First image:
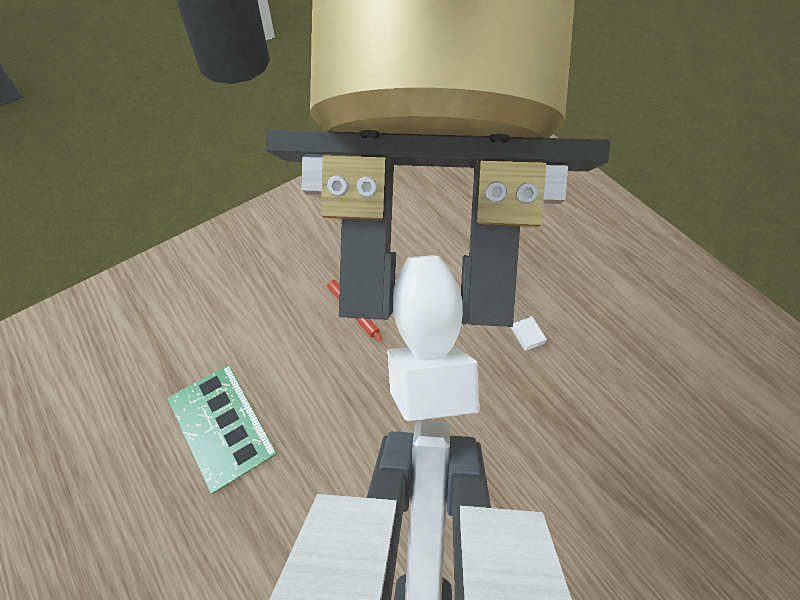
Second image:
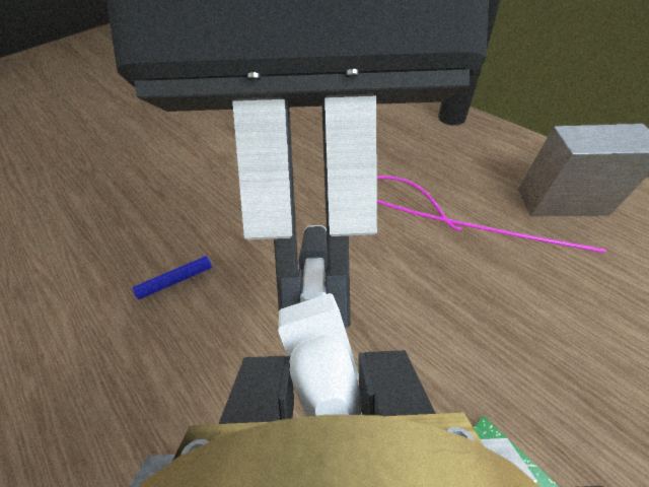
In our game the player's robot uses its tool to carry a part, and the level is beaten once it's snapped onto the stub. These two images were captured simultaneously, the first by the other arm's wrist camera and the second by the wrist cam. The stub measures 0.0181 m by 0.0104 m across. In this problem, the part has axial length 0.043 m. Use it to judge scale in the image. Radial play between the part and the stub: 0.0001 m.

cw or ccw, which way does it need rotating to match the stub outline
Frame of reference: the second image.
cw
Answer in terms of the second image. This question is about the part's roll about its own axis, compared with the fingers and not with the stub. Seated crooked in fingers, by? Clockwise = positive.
-14°
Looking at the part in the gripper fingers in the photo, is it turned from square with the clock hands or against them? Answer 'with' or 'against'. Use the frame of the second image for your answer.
against
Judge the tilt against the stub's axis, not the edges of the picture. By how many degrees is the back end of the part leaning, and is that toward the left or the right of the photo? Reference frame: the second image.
6°, toward the right.
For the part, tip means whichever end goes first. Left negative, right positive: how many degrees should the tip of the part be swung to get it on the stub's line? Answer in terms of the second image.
6°
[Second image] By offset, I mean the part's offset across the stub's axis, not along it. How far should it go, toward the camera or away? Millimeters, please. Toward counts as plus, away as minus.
+4.7 mm
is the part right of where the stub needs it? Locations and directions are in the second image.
yes
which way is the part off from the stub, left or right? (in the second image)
right
